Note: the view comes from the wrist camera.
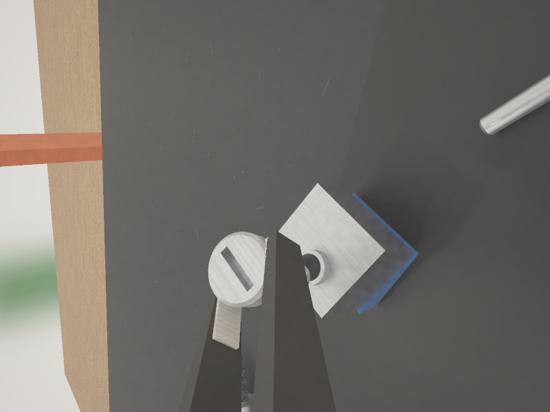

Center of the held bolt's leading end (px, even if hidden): x=297, y=277
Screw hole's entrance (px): x=308, y=267
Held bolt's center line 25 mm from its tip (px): x=276, y=274
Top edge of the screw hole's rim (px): x=308, y=253
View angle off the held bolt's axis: 23 degrees
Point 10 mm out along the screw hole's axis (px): x=299, y=267
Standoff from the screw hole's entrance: 25 mm
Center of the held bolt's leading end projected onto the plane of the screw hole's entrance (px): x=319, y=276
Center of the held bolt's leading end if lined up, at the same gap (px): x=285, y=267
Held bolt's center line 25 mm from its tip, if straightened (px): x=269, y=278
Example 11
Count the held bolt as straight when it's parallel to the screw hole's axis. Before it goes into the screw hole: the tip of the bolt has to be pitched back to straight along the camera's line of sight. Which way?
Toward the lens
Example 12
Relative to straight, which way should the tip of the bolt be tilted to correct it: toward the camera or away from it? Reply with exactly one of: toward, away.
toward
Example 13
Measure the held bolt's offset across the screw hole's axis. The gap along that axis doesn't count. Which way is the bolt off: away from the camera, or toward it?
toward
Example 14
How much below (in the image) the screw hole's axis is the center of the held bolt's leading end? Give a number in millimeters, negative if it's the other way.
6
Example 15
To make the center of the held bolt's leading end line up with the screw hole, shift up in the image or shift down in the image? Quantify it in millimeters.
6 mm up
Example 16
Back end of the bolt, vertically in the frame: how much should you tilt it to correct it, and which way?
4°, down
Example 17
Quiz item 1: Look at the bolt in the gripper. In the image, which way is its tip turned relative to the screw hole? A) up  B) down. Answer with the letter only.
B
